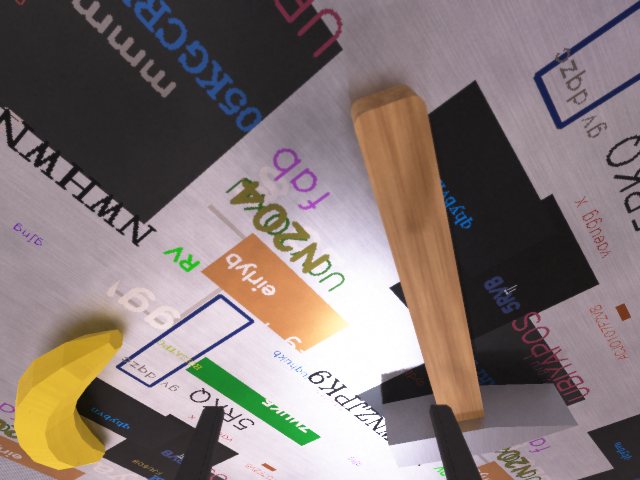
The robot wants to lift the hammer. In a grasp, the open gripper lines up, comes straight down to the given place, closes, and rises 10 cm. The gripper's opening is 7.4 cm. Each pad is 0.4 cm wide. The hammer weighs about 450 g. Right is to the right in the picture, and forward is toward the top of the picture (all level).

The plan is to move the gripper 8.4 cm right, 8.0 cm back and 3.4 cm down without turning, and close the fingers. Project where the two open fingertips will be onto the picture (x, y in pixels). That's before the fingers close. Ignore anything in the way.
(408, 439) and (543, 438)

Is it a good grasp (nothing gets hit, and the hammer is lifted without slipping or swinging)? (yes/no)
no
